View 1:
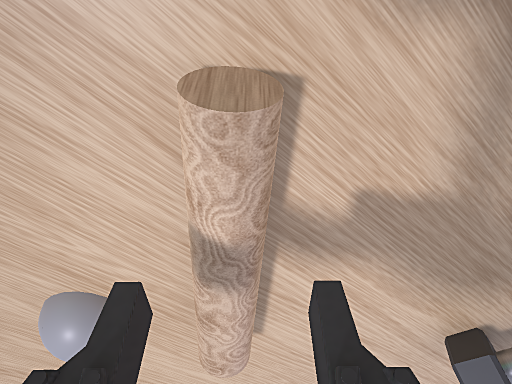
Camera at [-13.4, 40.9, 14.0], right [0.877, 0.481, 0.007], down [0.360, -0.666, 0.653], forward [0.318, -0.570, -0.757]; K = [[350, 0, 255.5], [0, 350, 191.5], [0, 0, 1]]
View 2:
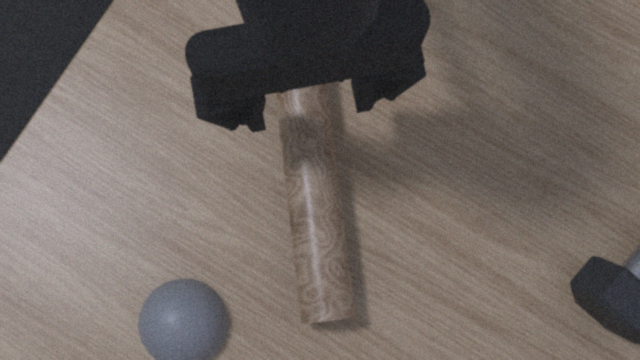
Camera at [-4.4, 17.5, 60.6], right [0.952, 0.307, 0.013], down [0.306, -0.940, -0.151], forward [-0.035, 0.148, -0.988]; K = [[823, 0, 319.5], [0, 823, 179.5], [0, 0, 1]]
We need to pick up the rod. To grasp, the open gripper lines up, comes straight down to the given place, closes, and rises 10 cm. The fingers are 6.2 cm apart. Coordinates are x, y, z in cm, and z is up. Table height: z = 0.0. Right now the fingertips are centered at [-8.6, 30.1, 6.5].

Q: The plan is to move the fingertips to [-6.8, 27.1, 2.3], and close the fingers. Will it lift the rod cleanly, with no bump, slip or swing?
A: Yes.

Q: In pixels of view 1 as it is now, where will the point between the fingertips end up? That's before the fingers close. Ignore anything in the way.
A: [238, 266]

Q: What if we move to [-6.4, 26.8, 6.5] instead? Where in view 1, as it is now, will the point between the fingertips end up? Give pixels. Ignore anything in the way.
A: [240, 347]

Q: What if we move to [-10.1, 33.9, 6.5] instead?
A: [237, 224]

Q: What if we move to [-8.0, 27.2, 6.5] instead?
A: [211, 335]

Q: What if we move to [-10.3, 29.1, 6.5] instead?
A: [175, 299]

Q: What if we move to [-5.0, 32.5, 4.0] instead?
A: [331, 241]

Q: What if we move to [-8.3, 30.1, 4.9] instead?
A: [236, 264]
